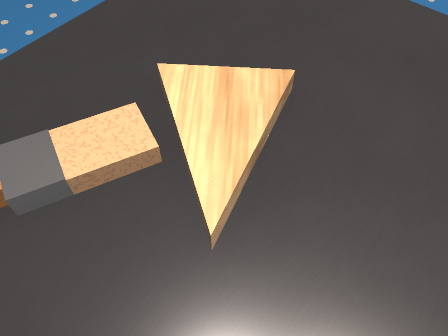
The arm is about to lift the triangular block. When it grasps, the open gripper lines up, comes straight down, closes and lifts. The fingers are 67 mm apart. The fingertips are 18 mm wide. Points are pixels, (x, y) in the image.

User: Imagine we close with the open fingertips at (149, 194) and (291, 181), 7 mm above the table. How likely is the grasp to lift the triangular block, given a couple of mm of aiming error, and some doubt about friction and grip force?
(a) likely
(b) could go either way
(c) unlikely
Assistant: a
